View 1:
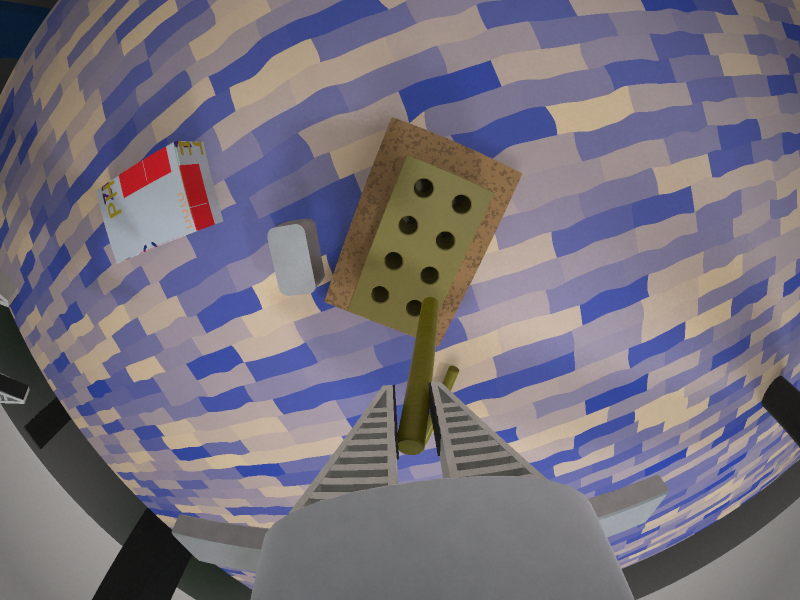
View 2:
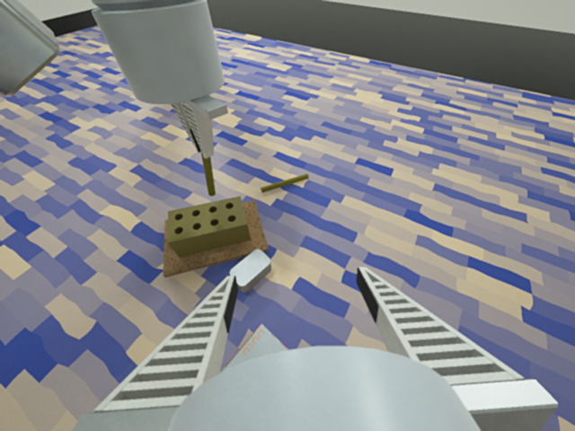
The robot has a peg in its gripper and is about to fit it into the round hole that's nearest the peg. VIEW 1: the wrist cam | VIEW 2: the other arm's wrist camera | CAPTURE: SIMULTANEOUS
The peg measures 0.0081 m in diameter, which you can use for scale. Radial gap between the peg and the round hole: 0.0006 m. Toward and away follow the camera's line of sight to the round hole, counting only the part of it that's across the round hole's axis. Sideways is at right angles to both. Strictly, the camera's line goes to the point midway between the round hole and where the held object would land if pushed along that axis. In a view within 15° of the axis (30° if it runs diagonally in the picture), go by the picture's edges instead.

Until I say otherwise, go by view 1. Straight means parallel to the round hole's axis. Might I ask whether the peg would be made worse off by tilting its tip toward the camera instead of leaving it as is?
Yes
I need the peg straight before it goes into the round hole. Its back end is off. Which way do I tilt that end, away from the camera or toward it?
Toward the camera.
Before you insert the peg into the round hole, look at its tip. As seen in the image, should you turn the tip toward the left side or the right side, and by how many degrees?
The left side, 4.9 degrees
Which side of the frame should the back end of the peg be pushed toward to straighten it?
Right
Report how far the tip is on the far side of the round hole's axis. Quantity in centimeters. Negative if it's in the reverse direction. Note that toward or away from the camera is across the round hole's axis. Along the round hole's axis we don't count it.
0.6
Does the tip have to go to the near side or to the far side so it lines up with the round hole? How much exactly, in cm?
0.6 cm to the near side
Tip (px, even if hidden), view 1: [430, 304]
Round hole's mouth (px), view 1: [429, 275]
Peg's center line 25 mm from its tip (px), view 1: [426, 336]
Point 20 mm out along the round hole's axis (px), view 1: [430, 289]
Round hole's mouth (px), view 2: [212, 209]
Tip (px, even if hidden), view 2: [212, 193]
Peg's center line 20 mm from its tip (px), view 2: [210, 181]
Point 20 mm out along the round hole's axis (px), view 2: [208, 198]
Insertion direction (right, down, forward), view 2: [0.00, 0.60, 0.80]
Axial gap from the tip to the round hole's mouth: 2.3 cm
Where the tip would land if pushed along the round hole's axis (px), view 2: [217, 206]
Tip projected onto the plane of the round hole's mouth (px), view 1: [429, 286]
